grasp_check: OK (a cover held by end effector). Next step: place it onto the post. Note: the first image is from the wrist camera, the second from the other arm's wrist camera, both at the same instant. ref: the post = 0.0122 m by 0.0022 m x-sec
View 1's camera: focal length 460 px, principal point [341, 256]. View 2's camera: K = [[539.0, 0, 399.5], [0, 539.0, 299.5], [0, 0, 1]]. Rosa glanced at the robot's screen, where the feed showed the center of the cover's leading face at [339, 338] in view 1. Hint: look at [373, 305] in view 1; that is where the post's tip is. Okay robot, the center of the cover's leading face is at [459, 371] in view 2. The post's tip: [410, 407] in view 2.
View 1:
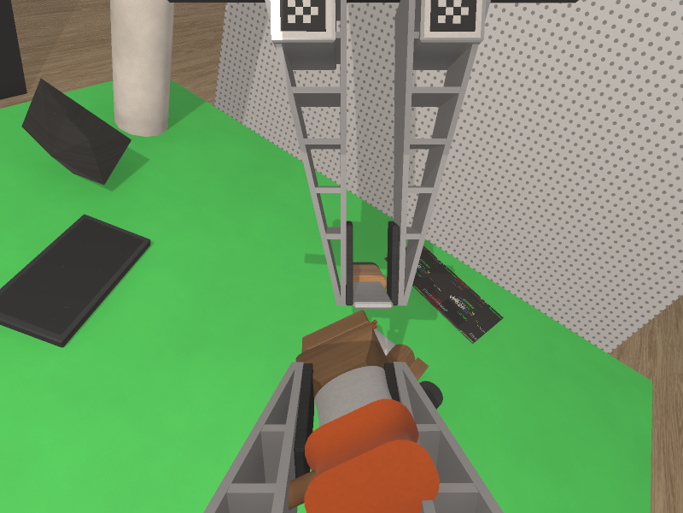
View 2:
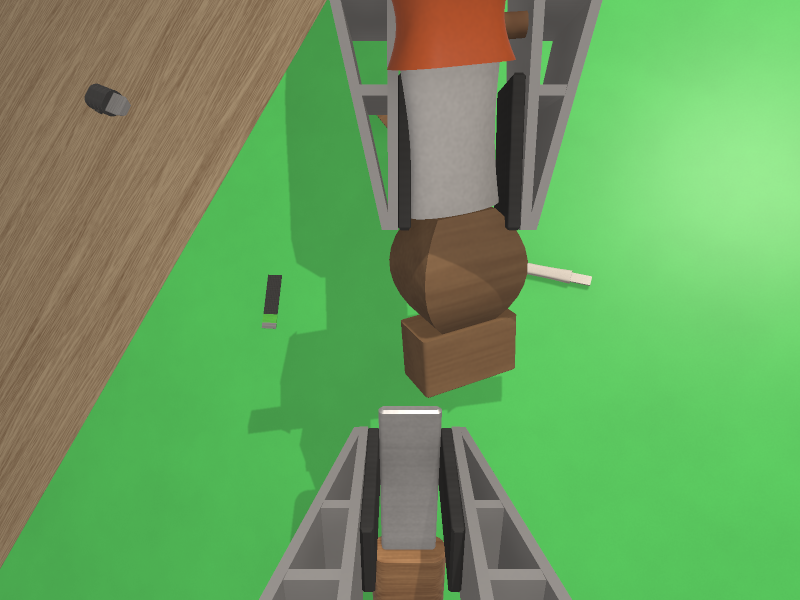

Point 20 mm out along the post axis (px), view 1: [378, 321]
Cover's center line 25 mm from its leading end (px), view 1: [346, 371]
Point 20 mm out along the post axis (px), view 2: [411, 317]
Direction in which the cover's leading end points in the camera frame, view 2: [0.07, 0.90, 0.43]
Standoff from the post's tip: 1.6 mm
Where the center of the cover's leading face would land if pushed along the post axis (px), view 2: [459, 377]
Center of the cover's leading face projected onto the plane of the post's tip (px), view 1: [339, 336]

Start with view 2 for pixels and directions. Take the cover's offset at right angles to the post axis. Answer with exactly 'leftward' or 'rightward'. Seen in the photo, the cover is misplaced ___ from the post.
rightward

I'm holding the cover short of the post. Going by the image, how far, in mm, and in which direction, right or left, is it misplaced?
9.4 mm, right

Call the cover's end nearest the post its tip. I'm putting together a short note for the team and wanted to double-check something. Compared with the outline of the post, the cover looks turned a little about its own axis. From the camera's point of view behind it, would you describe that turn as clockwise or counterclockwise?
Counterclockwise

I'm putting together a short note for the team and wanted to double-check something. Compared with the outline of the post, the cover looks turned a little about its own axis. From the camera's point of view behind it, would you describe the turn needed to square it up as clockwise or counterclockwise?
Clockwise

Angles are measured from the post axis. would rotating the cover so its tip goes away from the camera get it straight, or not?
yes

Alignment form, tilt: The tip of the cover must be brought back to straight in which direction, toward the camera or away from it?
The tip must be brought back 3° away from the camera.

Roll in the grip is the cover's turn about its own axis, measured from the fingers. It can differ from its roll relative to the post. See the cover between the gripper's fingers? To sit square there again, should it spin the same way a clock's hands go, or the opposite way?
It should spin the same way as a clock's hands, by 25°.

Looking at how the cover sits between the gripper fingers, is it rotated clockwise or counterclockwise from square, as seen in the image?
Counterclockwise

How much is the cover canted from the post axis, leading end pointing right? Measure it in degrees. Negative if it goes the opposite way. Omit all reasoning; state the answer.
+4

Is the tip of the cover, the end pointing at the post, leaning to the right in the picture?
Yes

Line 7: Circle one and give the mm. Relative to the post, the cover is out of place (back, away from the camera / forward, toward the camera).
Back, away from the camera, 10.4 mm
